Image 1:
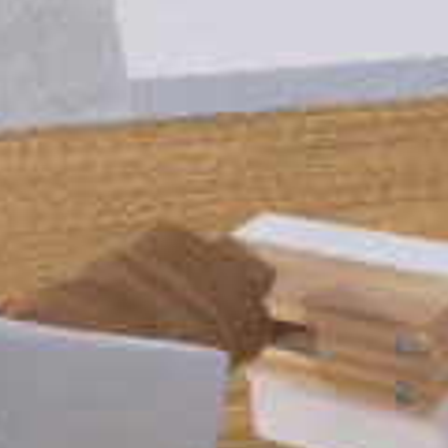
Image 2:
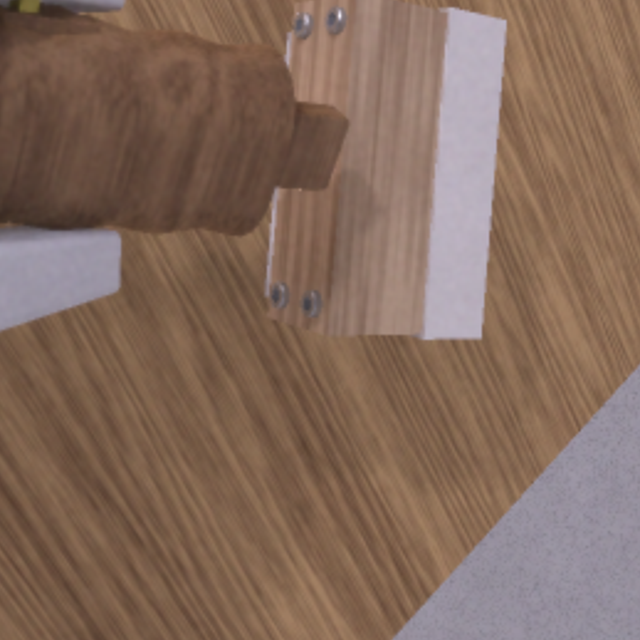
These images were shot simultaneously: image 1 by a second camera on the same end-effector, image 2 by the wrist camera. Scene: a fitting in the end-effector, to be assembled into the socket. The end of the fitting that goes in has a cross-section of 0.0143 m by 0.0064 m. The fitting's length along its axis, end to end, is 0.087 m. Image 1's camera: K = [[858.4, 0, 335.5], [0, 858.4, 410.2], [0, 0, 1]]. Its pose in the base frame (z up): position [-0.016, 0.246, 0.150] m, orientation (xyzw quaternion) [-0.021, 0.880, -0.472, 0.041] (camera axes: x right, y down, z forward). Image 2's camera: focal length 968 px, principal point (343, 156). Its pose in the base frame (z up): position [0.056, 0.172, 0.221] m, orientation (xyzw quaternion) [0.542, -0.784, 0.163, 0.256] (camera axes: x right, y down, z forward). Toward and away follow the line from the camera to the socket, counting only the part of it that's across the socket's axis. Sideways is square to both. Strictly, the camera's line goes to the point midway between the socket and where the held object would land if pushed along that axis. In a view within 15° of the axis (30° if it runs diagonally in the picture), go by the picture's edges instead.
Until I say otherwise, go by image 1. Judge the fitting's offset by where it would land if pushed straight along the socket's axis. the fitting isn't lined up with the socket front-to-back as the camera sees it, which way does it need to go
back, away from the camera

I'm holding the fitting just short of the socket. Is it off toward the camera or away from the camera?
It's off toward the camera.

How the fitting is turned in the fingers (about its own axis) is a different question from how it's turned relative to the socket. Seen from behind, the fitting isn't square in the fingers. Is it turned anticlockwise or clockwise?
clockwise

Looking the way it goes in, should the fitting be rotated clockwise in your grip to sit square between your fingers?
No

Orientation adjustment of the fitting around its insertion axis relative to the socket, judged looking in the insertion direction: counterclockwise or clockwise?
counterclockwise

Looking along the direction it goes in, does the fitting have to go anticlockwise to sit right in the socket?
Yes

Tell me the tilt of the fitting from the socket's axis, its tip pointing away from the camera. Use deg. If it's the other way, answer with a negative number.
1
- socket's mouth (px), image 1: (286, 338)
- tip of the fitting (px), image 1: (248, 263)
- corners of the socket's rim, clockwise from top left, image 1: (256, 315), (314, 329), (316, 360), (260, 346)
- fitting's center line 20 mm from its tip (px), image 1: (190, 302)
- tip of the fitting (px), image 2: (330, 148)
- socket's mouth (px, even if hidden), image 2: (312, 148)
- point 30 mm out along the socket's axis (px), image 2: (180, 133)
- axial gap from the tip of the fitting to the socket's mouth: 1.20 cm
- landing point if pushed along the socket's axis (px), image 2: (382, 154)
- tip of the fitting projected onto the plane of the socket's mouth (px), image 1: (279, 243)
